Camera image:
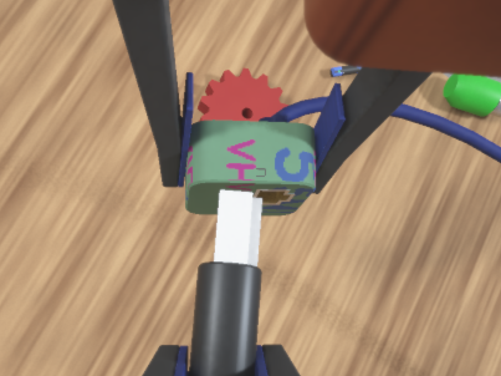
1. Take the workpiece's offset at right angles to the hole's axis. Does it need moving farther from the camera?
Yes.
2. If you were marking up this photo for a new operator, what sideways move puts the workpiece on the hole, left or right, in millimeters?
Right, 8.0 mm
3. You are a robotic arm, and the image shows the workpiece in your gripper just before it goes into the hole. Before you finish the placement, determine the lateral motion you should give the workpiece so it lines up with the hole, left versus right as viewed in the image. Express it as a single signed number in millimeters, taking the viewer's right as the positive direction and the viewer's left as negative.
+8.0 mm
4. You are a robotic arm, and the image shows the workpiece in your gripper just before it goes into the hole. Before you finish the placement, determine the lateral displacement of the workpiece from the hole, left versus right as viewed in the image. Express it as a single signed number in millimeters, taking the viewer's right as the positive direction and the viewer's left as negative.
-8.0 mm
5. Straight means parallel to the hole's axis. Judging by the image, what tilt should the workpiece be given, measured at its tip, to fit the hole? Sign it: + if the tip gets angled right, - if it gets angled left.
-5°
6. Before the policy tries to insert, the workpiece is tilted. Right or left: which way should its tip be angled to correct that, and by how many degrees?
Left, 5 degrees
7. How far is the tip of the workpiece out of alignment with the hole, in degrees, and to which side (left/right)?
5 degrees, right
